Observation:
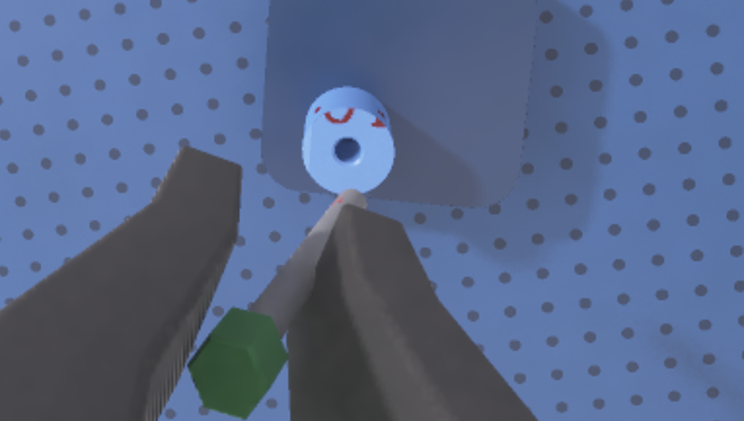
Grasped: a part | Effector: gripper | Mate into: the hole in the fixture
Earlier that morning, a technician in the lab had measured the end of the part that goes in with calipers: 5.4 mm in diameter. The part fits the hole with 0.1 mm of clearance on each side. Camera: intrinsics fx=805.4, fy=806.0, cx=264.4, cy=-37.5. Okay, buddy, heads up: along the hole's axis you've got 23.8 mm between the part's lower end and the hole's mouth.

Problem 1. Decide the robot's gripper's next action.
Swing the part's tail end 14° right and 7° away from the camera, pivoting on its tip. Shift the part 0.6 mm left. Then slide it straight in.
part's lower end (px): (352, 202)
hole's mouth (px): (348, 151)
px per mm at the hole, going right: 4.8
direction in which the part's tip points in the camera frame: [0.33, -0.03, 0.94]
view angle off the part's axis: 22°
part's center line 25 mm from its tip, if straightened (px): (355, 275)
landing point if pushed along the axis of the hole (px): (350, 152)
